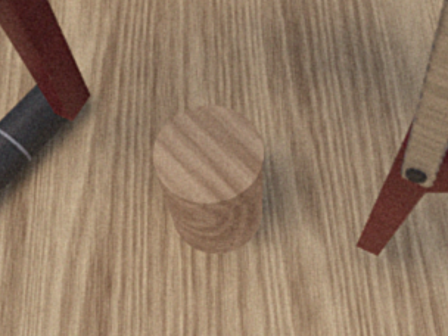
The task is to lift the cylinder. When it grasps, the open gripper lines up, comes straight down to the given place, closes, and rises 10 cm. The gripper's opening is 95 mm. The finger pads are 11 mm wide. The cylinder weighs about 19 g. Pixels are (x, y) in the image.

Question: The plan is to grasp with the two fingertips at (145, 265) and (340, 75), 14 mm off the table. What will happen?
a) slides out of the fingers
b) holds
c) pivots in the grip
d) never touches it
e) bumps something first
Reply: b
